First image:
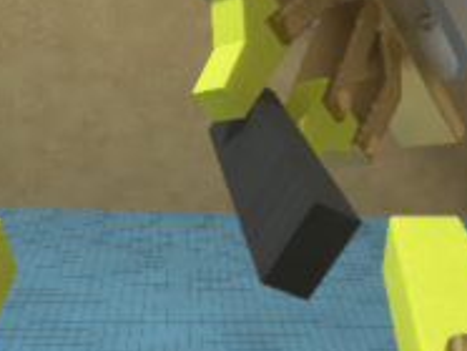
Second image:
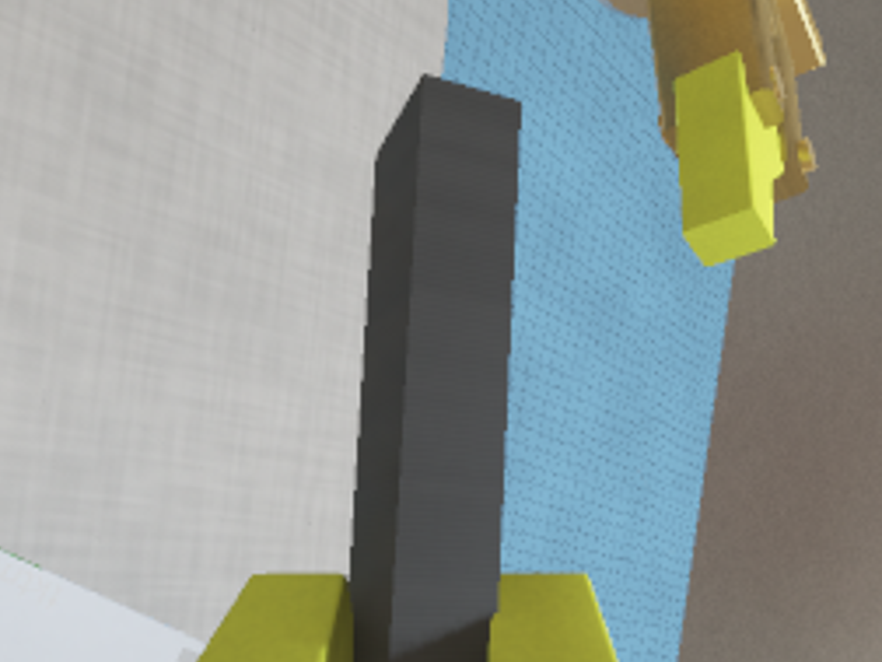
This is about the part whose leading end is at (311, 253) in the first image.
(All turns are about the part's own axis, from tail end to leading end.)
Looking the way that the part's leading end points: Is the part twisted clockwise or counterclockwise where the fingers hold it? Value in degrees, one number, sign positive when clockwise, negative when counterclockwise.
24
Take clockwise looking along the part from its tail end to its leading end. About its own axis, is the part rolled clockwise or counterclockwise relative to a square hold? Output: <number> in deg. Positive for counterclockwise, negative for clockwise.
-24
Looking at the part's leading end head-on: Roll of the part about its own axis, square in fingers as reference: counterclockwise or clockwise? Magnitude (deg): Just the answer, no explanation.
Counterclockwise, 24°
